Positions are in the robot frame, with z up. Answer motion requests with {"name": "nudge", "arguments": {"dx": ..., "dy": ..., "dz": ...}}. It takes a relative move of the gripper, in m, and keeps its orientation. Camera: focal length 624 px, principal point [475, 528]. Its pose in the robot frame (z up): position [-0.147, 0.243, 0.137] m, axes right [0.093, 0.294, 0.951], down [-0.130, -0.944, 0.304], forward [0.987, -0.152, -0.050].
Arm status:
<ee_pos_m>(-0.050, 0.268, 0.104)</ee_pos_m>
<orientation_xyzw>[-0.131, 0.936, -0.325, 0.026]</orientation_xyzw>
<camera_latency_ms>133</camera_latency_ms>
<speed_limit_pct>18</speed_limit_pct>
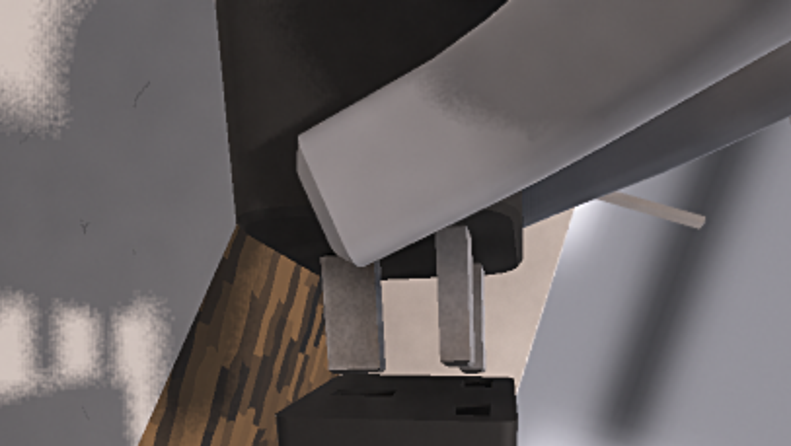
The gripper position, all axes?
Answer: (-0.050, 0.268, 0.104)
